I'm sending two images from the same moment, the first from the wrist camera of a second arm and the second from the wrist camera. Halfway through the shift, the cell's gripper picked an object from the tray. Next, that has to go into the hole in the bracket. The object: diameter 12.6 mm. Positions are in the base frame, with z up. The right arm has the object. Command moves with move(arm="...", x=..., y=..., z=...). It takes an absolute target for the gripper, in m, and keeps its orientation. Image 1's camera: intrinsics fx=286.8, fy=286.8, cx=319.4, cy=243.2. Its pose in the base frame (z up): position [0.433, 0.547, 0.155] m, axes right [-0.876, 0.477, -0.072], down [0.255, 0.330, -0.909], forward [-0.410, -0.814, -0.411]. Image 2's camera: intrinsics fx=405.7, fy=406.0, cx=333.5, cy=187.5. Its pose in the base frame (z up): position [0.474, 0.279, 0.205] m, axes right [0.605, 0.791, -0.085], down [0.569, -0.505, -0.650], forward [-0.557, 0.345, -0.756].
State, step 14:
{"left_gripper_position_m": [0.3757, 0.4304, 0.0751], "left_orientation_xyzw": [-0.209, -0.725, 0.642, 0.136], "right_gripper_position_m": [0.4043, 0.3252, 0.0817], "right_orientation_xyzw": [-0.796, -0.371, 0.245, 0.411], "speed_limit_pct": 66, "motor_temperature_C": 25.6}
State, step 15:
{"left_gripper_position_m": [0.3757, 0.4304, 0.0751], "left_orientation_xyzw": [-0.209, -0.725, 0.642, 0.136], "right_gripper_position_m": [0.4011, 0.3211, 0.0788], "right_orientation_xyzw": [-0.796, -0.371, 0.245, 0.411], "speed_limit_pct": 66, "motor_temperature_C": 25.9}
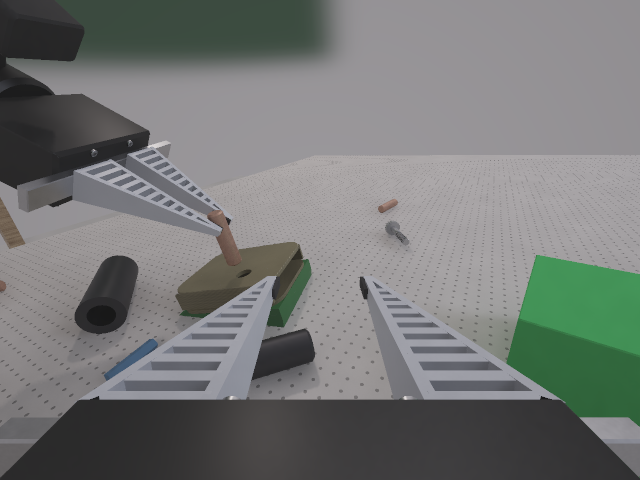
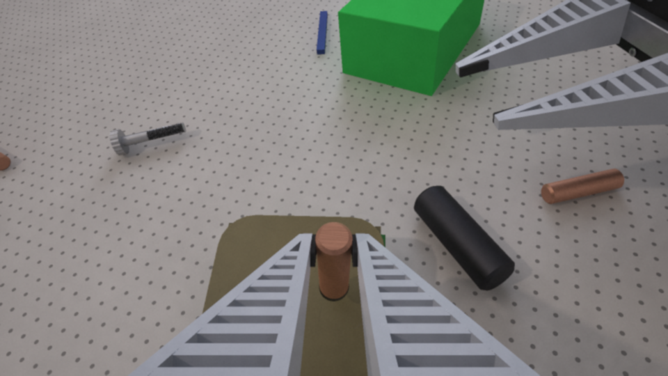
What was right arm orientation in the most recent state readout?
[-0.796, -0.371, 0.245, 0.411]

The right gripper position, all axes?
[0.4011, 0.3211, 0.0788]

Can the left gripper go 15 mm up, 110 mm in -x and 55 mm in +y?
move(arm="left", x=0.2657, y=0.4854, z=0.0901)
